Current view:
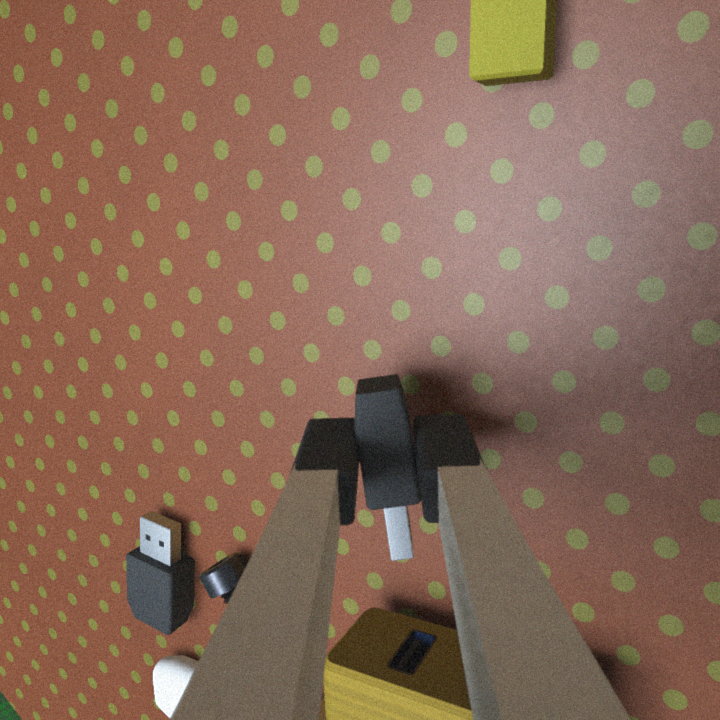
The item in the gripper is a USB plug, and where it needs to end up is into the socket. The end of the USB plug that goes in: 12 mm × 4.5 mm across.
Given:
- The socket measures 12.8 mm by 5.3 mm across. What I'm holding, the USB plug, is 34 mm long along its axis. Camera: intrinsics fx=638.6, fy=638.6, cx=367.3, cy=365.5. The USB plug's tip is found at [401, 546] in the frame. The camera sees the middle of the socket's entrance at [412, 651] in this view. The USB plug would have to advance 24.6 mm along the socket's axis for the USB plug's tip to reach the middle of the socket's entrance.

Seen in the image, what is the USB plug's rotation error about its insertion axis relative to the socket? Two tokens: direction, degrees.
anticlockwise 27
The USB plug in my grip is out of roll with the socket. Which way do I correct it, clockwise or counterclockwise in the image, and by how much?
Clockwise, by 27°.
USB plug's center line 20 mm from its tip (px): [388, 452]
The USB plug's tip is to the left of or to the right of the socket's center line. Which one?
left
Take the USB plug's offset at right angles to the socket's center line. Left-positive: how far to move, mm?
-1.7 mm
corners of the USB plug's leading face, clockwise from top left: [390, 534], [411, 531], [414, 558], [391, 561]
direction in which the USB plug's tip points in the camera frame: [0.15, 0.97, 0.17]
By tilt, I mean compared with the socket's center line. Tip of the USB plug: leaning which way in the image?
Right
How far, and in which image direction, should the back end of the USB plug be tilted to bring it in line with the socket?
6° to the right
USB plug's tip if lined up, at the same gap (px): [410, 546]
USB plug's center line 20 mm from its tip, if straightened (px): [399, 453]
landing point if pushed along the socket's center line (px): [404, 651]
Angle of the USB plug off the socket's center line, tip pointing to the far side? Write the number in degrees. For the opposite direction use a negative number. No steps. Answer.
-3
